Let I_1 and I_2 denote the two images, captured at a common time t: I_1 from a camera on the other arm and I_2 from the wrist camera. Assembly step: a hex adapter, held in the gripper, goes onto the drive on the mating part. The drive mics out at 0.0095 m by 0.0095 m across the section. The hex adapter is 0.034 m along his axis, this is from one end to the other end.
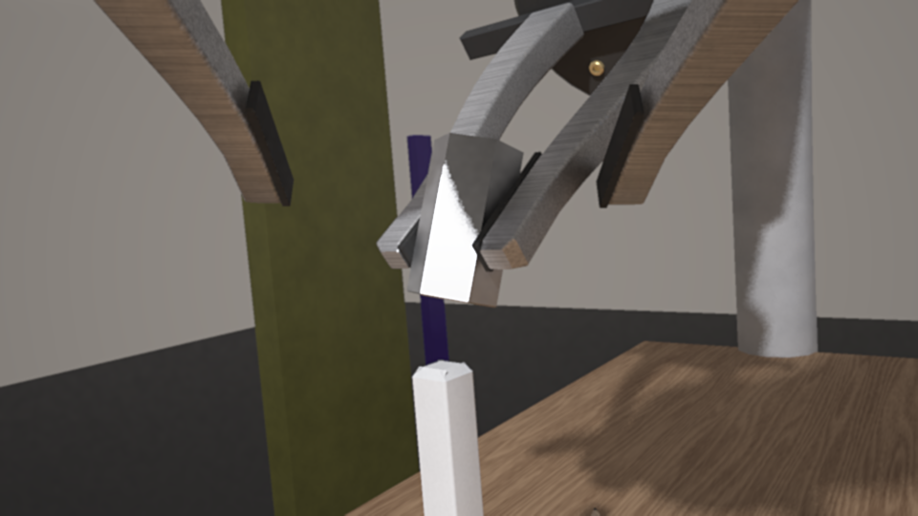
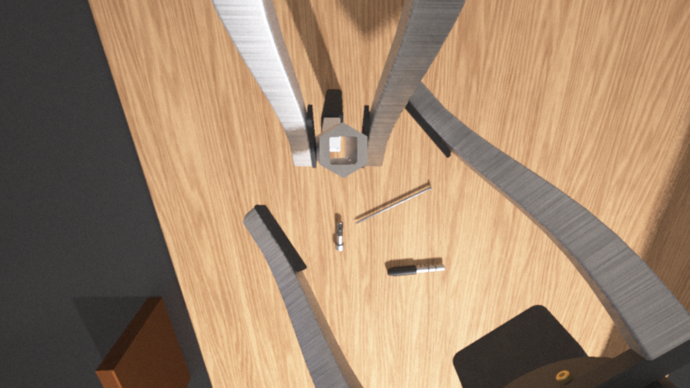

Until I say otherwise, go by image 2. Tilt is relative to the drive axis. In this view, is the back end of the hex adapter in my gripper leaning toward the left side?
No

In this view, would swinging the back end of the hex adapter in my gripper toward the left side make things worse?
No

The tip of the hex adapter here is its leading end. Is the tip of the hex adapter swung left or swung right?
It's swung left.

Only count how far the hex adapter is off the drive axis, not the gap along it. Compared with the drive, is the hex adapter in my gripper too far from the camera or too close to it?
It's too close to the camera.

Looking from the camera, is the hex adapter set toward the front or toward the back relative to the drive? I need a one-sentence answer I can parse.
It is set toward the front.

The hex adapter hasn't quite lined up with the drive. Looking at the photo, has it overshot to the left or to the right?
It has overshot to the right.

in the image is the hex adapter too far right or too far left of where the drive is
too far right

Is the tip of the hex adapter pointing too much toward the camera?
No

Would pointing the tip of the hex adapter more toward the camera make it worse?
No

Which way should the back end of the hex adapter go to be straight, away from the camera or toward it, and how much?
Away from the camera, 16 degrees.
